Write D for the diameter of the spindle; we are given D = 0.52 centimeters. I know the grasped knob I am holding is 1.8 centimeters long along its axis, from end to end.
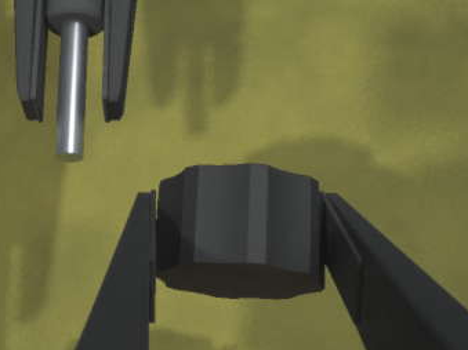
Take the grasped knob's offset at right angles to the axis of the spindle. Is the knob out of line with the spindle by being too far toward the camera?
No
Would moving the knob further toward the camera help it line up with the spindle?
Yes
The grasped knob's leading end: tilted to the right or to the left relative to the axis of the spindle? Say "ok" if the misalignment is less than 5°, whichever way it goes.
ok
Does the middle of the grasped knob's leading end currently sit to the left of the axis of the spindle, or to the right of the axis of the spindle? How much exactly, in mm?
right, 32 mm
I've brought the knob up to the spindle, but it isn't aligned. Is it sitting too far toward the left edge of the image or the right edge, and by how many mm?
The right edge, 32 mm
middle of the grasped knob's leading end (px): (241, 190)
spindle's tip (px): (68, 157)
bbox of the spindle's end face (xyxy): [54, 152, 83, 162]
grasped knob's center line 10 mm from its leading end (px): (239, 241)
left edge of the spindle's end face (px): (54, 157)
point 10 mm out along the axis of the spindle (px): (66, 211)
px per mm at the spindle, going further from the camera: 2.0
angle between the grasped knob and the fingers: 54°
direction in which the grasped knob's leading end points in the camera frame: [0.07, -0.92, 0.39]
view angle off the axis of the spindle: 70°
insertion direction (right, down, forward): [0.00, -0.92, 0.39]
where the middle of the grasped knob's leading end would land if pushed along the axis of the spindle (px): (241, 184)
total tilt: 4°
